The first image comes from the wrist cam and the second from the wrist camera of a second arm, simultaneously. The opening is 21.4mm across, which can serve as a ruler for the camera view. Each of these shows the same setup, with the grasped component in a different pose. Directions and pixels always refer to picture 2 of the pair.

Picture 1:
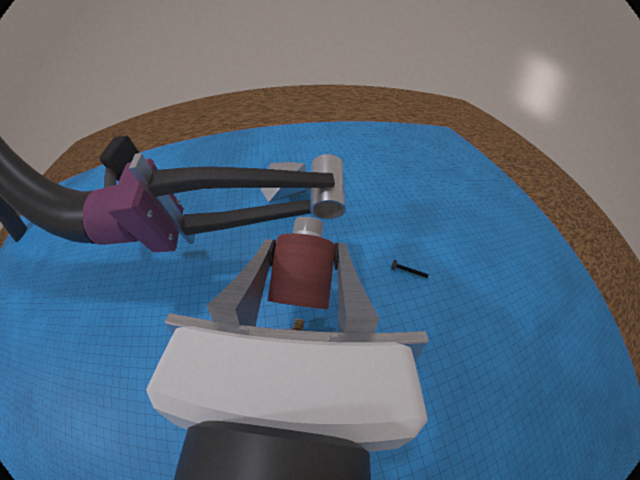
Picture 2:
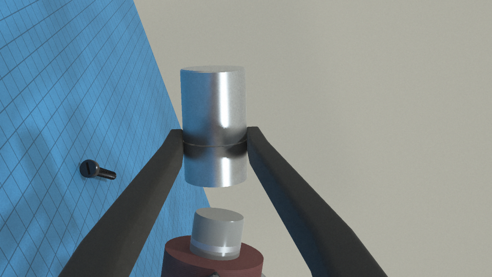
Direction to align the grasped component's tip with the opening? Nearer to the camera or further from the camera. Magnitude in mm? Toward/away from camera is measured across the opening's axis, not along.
12.7 mm further

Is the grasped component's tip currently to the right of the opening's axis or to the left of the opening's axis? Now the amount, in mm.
1.0 mm right
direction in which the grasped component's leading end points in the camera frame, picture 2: [0.14, -0.98, -0.10]
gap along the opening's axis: 10.2 mm

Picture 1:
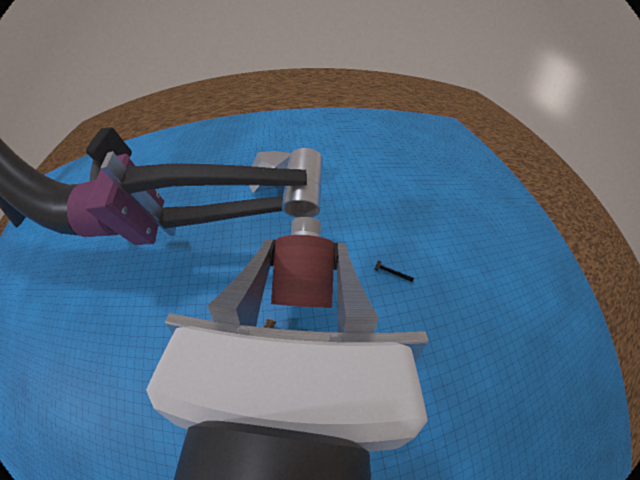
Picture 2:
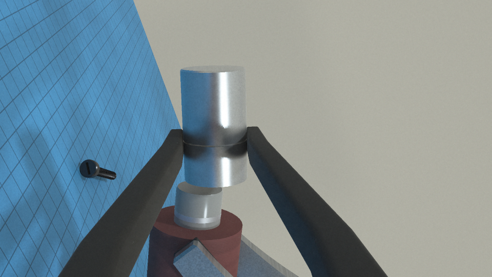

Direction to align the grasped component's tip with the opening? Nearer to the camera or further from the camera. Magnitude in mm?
4.2 mm nearer

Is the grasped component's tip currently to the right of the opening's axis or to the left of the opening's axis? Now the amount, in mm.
6.5 mm left
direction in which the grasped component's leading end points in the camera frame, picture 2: [0.10, -0.97, -0.22]
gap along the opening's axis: 5.1 mm

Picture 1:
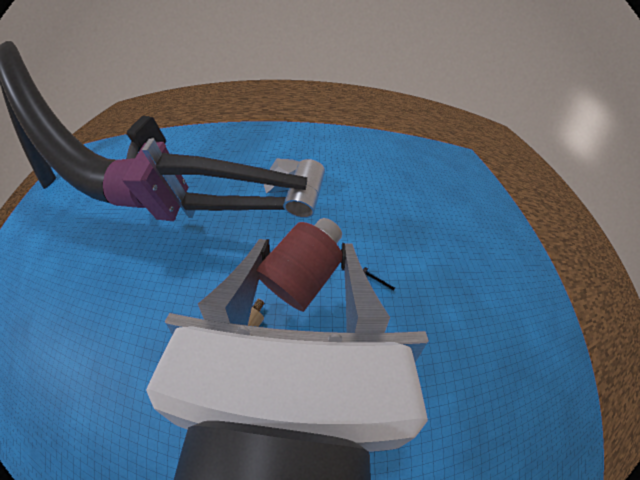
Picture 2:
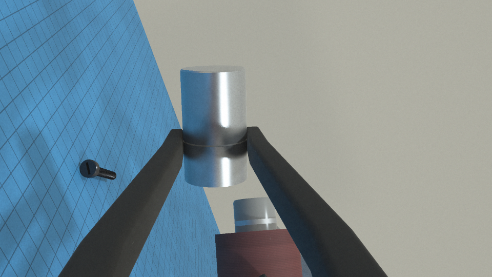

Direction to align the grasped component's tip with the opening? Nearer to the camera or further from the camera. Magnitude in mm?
27.4 mm nearer

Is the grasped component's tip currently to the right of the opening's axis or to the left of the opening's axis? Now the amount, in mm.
15.5 mm right
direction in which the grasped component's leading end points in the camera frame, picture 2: [-0.08, -0.98, 0.19]
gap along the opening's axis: 19.0 mm

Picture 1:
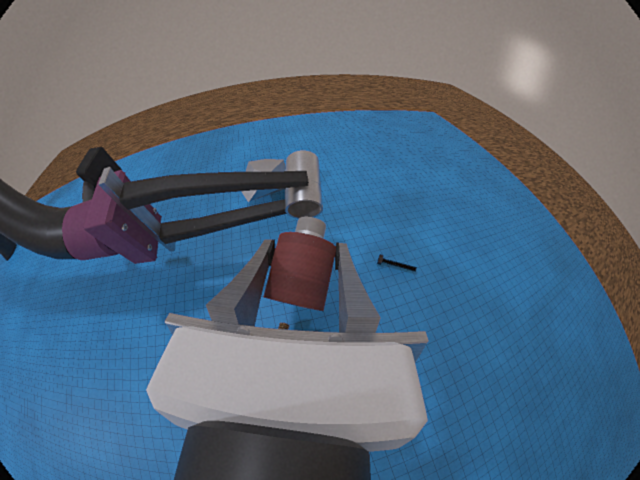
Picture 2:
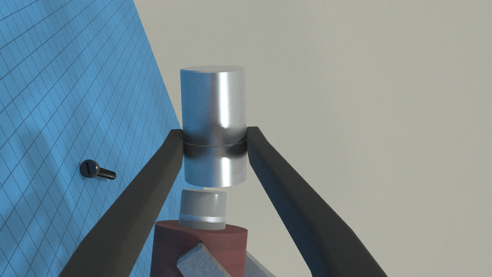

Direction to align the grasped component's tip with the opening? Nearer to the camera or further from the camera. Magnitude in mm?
5.1 mm nearer

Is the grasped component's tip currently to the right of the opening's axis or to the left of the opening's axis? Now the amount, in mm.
4.5 mm left
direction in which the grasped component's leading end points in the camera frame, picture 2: [0.09, -0.99, 0.05]
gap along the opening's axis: 6.9 mm

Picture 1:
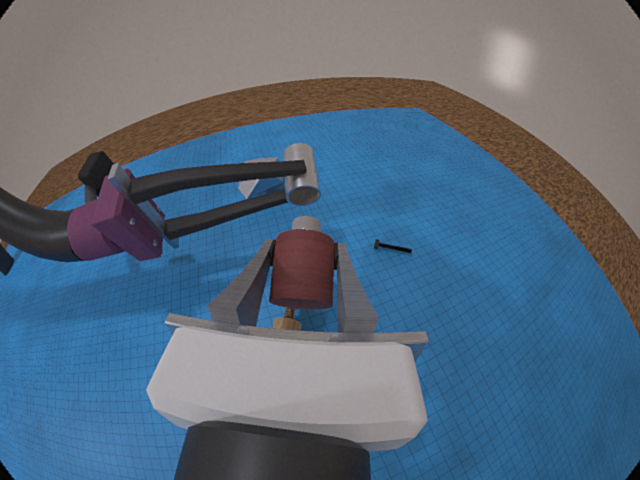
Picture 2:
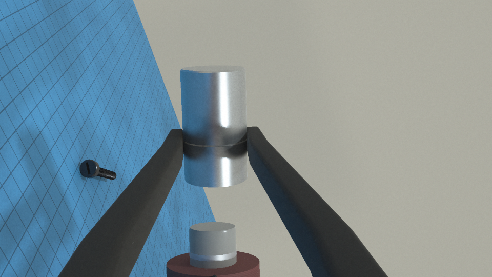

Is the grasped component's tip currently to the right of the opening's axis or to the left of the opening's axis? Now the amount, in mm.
2.0 mm left
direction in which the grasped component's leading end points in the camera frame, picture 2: [-0.01, -1.00, -0.04]
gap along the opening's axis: 20.2 mm

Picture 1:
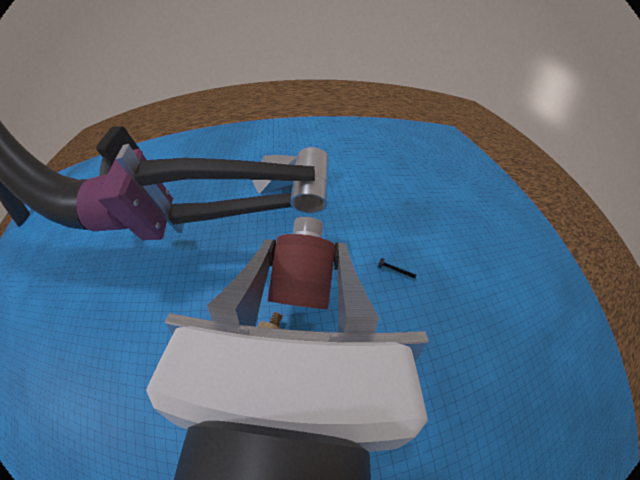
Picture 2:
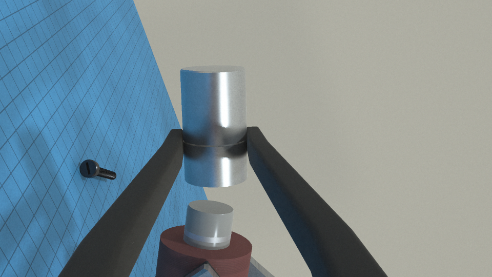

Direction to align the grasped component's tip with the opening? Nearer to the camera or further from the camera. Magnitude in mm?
1.2 mm nearer

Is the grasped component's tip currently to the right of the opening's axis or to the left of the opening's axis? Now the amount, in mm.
2.3 mm left
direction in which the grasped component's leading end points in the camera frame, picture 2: [0.14, -0.98, -0.15]
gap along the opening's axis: 12.3 mm
